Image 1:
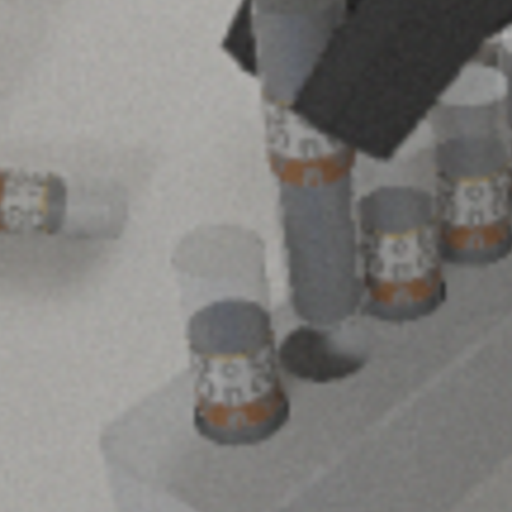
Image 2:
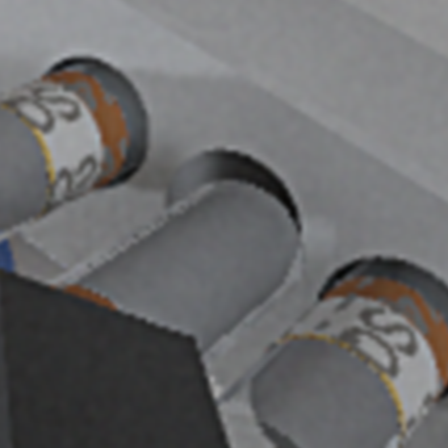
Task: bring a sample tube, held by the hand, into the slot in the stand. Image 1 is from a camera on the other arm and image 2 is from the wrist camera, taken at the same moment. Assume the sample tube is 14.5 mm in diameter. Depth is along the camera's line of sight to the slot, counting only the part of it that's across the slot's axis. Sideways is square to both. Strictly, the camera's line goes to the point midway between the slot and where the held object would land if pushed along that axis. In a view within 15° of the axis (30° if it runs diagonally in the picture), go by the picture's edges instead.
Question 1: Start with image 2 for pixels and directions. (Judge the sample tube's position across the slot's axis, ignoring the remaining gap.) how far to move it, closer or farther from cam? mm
farther, 4 mm

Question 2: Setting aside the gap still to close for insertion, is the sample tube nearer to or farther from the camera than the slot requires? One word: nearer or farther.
nearer

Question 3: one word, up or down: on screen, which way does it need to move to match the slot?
up

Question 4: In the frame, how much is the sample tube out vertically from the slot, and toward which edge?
3 mm, toward the bottom edge
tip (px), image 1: [327, 307]
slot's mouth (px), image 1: [324, 350]
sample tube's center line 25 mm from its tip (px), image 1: [315, 193]
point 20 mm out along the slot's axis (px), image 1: [315, 262]
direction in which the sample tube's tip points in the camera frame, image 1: [0.05, 0.84, 0.55]
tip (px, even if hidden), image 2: [242, 242]
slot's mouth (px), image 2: [230, 220]
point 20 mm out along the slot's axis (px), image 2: [141, 282]
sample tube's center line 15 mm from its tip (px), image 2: [174, 292]
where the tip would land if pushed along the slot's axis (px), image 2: [266, 223]
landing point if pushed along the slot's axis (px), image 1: [330, 334]
